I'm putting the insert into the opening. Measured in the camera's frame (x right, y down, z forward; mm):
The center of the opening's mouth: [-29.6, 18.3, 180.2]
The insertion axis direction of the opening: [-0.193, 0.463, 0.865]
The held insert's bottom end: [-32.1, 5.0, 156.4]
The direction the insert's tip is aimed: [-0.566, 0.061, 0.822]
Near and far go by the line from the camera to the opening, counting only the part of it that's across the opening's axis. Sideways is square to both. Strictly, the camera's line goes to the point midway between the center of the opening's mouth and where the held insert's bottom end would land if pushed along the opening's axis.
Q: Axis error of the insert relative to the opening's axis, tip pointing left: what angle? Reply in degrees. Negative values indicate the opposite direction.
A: 24

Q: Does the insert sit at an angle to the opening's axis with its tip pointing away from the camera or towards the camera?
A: Away

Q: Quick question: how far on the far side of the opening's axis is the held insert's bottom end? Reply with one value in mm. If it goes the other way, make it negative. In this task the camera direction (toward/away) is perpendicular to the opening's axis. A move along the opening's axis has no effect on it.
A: 0.5

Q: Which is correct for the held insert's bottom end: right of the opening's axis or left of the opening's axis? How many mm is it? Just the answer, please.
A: 7.7 mm left
